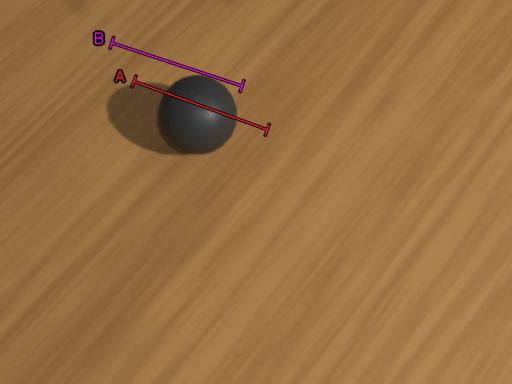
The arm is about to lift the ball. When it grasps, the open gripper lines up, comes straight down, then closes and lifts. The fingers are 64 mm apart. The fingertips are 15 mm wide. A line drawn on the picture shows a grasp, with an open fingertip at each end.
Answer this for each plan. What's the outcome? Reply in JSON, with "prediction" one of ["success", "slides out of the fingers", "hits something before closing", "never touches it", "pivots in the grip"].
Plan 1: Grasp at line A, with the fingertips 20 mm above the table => {"prediction": "success"}
